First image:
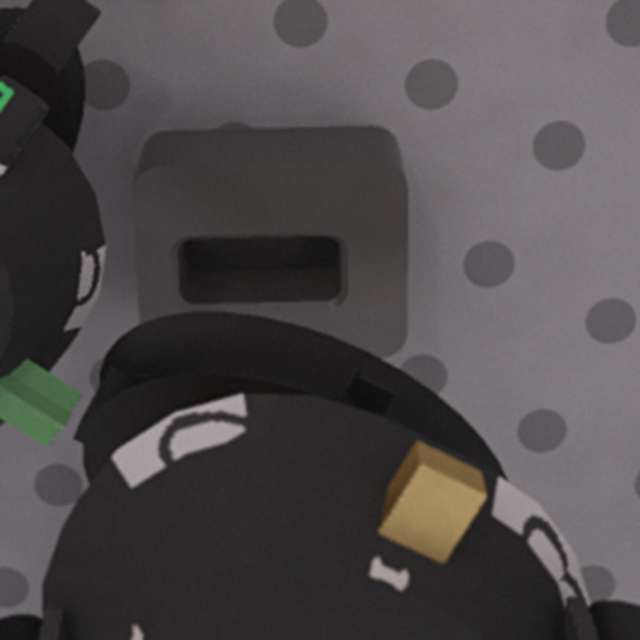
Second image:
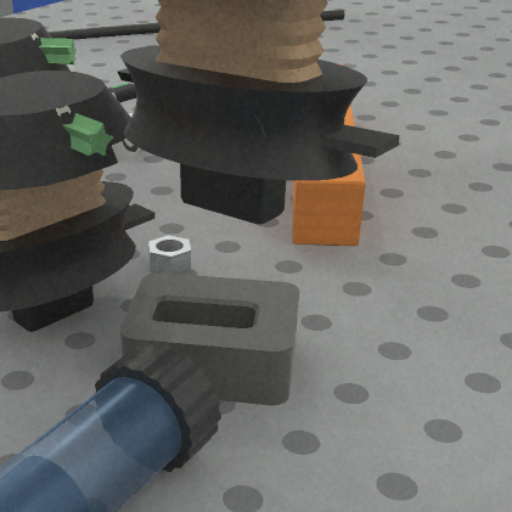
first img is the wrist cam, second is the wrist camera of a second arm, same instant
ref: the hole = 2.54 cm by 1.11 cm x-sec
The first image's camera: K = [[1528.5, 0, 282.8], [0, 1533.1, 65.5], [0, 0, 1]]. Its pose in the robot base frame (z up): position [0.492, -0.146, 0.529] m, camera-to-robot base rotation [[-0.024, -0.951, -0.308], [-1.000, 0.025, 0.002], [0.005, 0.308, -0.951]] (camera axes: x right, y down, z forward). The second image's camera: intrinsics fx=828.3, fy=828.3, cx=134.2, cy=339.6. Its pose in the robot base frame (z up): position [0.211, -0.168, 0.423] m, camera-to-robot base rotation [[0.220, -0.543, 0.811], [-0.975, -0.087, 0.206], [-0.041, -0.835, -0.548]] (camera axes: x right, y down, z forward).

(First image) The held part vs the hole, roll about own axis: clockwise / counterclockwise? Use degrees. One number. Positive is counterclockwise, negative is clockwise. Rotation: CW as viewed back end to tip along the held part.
-29
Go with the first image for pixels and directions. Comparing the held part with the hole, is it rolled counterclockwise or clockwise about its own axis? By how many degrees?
clockwise, 29°
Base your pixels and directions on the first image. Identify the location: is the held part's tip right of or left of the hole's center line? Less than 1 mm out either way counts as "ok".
right
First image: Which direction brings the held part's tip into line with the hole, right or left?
left
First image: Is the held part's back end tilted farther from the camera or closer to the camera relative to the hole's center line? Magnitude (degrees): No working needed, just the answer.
closer, 2°
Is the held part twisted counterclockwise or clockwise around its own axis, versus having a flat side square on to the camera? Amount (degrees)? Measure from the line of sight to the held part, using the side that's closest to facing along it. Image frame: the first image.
clockwise, 31°
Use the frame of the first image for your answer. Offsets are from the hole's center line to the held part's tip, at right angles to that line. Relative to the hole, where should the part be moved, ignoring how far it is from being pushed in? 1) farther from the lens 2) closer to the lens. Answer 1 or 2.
2
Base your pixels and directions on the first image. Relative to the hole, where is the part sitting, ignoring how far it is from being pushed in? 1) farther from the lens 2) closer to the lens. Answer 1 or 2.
1
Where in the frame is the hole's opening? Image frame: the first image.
(259, 273)
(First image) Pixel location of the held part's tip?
(307, 398)
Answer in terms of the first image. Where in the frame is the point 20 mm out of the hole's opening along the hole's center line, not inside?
(258, 334)
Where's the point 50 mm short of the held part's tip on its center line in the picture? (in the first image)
(316, 625)
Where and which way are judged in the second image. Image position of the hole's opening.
(204, 311)
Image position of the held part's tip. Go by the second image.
(231, 207)
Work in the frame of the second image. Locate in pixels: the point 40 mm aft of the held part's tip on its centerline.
(236, 20)
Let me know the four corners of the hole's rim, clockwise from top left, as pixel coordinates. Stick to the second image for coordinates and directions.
(159, 296), (256, 303), (252, 327), (150, 318)
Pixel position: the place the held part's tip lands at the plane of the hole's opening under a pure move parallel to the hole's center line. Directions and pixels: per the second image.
(228, 322)
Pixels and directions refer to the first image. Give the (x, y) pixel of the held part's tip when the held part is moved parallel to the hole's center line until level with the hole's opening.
(303, 297)
